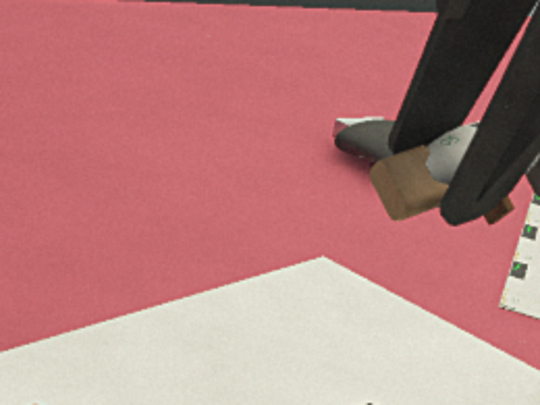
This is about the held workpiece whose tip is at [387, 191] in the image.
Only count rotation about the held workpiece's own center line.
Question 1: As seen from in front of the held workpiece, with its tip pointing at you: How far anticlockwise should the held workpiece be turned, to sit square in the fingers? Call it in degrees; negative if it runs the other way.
17
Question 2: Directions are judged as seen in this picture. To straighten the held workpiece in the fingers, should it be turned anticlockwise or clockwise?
Anticlockwise
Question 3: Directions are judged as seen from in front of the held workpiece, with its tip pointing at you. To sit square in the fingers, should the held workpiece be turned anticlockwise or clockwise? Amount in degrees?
Anticlockwise, 17°
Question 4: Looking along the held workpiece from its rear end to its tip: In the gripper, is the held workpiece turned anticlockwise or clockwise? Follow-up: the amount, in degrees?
Anticlockwise, 17°
